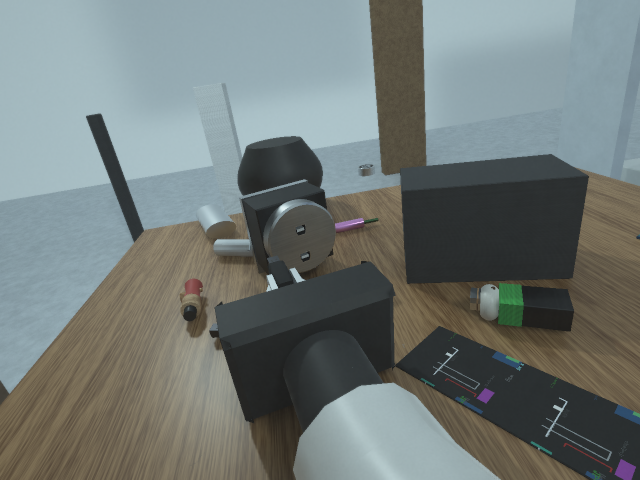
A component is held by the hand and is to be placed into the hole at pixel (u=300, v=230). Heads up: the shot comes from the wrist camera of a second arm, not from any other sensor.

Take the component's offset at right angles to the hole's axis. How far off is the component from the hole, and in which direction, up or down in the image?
15 mm down
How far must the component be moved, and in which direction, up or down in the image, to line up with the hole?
15 mm up
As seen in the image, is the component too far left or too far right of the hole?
Too far left
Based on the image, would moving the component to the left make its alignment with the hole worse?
Yes
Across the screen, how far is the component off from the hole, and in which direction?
29 mm to the left
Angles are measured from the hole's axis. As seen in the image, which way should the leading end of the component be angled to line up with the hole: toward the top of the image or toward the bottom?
bottom
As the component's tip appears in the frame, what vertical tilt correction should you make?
Tip tilted down
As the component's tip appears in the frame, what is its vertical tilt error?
Tip tilted up
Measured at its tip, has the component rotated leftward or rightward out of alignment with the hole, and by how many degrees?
Rightward, 7°
